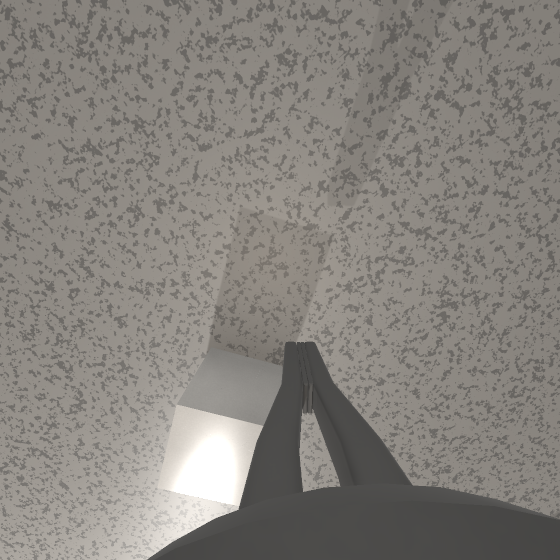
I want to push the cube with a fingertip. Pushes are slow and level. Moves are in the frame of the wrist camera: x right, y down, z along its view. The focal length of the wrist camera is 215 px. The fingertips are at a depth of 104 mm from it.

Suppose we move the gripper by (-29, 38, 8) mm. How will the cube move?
It slides along with almost no turn.
